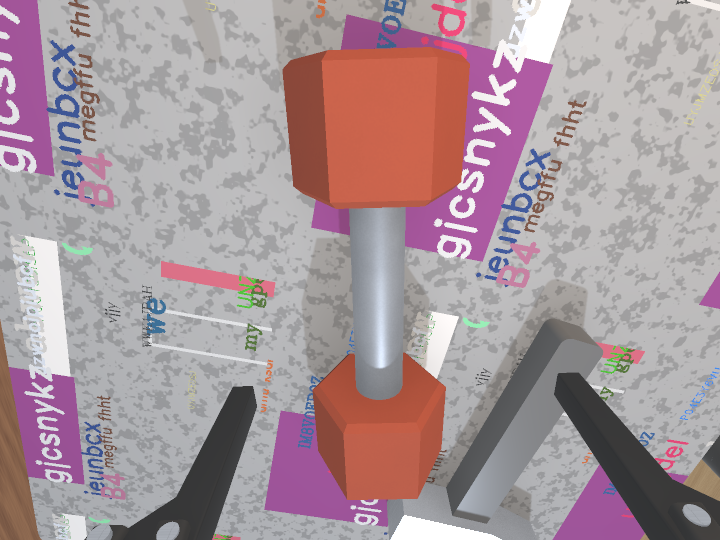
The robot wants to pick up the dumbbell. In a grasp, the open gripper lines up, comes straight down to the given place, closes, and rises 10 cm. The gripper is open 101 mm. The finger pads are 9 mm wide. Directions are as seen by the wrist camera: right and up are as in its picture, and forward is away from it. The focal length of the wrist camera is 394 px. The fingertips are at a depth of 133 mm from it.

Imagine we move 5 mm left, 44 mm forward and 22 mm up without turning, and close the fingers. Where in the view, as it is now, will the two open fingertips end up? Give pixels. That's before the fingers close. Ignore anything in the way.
(269, 315) and (494, 305)

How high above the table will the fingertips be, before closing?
39 mm

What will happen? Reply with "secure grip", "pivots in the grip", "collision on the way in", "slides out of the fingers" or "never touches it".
slides out of the fingers

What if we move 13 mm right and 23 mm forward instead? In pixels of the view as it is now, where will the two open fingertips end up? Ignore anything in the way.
(303, 378) and (560, 367)

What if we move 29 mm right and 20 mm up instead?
(340, 337) and (642, 324)

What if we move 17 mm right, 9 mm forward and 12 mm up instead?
(307, 354) and (588, 342)

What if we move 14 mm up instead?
(255, 356) and (555, 343)

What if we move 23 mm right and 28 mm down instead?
(322, 477) and (624, 466)

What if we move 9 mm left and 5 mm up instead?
(228, 381) and (528, 368)

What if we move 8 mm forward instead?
(260, 389) and (544, 378)

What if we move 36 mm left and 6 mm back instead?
(138, 402) and (450, 389)
